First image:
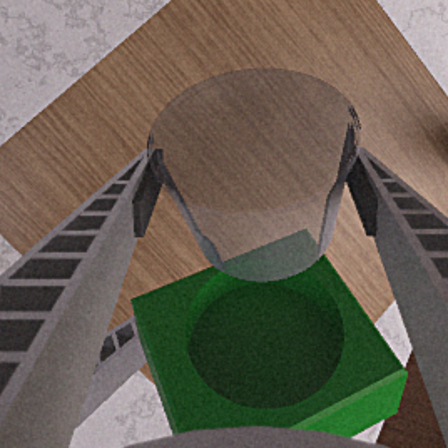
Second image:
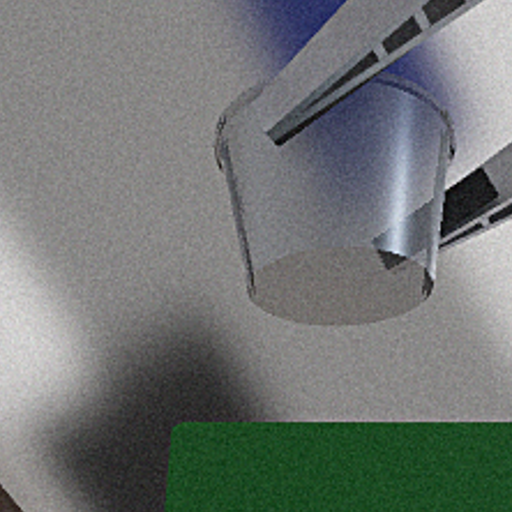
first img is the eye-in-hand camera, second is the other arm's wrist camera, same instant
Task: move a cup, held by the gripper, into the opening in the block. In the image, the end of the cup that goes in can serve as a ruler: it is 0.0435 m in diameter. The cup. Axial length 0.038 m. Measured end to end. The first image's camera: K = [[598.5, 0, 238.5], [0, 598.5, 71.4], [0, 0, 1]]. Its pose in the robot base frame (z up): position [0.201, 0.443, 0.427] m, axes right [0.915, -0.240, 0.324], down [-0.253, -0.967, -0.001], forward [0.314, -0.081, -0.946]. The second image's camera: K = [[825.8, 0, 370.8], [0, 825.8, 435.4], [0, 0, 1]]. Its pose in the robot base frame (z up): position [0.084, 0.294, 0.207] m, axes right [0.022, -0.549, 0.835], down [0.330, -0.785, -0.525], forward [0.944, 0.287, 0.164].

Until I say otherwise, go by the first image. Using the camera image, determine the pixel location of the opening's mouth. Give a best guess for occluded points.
(264, 326)
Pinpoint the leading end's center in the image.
(264, 221)
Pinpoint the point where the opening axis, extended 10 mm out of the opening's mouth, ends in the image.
(264, 310)
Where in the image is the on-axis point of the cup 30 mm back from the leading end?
(255, 151)
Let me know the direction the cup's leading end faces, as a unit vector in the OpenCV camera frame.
[0.11, 0.81, 0.58]
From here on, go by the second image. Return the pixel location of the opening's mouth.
(365, 484)
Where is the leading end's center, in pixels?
(341, 290)
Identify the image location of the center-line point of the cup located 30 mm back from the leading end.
(336, 177)
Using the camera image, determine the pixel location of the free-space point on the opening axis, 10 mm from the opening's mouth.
(365, 439)
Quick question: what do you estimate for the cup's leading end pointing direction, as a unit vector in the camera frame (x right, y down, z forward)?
[0.04, 0.97, -0.25]
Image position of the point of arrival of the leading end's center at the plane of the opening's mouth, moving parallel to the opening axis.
(338, 487)
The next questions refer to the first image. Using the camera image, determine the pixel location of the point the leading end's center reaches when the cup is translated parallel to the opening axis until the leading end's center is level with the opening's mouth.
(264, 309)
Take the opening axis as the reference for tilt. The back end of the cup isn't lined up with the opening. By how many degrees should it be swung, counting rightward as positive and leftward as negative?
+5.2°
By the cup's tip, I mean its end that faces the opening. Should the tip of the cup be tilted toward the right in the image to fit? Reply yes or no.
no
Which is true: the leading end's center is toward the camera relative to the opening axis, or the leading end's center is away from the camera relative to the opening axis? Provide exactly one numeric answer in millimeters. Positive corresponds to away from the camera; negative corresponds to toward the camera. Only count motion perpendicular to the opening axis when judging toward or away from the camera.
+6.6
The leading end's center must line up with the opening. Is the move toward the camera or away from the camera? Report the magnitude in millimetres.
toward, 6.6 mm
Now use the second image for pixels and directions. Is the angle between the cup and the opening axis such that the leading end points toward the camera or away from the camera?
away
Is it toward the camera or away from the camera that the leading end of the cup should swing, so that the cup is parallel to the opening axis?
toward
